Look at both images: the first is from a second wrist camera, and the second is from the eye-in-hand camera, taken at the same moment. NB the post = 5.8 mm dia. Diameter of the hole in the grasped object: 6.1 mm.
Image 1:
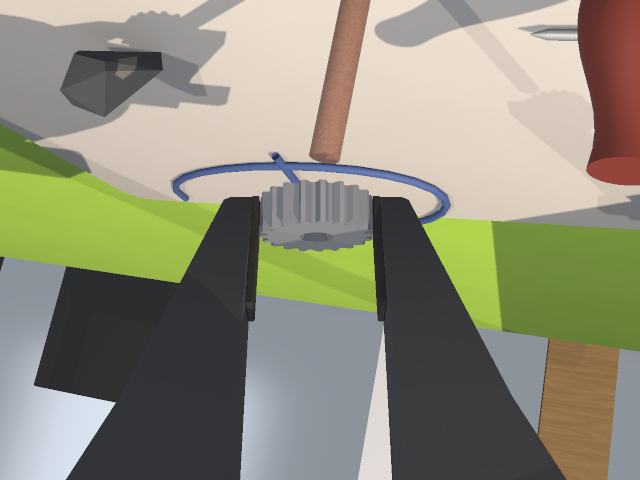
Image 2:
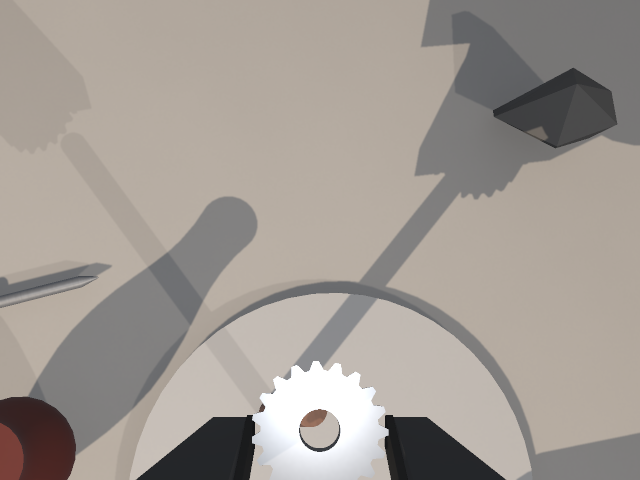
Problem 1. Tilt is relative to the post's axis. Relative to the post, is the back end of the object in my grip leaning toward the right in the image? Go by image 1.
Yes
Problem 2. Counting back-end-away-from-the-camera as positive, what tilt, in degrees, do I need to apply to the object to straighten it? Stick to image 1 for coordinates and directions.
3 degrees
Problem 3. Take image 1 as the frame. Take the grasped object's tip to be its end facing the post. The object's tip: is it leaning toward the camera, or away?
away
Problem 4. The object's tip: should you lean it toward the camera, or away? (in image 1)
toward
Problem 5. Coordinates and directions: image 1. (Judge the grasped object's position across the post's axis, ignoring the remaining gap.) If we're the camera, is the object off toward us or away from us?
toward us
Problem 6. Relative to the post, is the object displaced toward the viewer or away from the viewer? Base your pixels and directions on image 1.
Toward the viewer
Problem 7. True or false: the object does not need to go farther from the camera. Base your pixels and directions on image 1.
False
